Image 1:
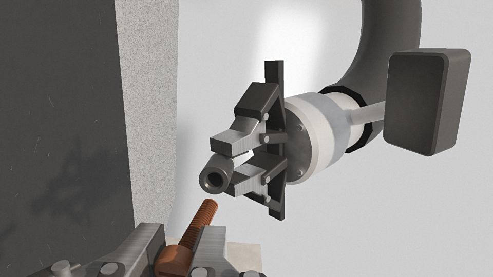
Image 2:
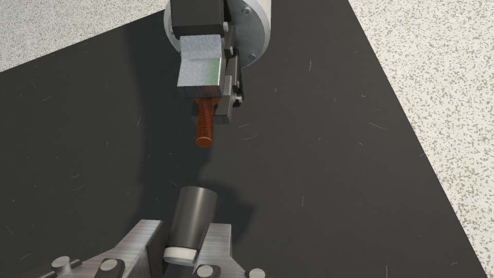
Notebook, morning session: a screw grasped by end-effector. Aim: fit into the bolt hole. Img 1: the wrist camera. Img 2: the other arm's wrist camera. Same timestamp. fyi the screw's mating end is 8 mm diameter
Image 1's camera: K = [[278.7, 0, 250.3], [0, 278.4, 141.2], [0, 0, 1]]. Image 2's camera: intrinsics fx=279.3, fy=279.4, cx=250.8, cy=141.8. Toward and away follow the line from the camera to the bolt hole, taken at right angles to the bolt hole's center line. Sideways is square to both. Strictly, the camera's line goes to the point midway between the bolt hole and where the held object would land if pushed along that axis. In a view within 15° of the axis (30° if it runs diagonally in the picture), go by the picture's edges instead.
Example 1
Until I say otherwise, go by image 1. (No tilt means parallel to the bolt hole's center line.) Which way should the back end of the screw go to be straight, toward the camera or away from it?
Toward the camera, by 13.5°.
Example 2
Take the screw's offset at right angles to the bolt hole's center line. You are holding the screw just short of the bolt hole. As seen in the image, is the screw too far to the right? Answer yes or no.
Yes
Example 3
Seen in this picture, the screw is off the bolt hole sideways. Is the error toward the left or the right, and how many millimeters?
Toward the right, 4 mm
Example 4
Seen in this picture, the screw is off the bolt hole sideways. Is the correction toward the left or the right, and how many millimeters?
Toward the left, 4 mm
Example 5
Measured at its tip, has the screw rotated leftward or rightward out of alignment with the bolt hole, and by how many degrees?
Rightward, 3.2°
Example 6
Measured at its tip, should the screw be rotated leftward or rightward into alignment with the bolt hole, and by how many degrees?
Leftward, 3.2°
